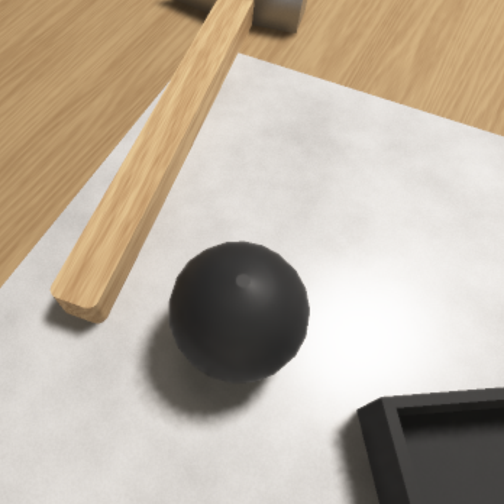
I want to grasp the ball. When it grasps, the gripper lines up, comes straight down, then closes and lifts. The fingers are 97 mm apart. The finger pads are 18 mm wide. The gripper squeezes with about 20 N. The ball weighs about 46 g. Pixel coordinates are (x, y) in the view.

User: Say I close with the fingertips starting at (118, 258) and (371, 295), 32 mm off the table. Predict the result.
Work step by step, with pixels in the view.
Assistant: Way in: clear.
The fingers overlap it by 21 mm from their tips.
Width at the pads: 50 mm
Once gripped, the pads press on it about 15° from head-on.
Weight: about 46 g
Center of mass: (237, 310), 12 mm horizontally from the middle of where it's gripped
The pads can hold that.
Answer: It's held firmly, and lifts cleanly.
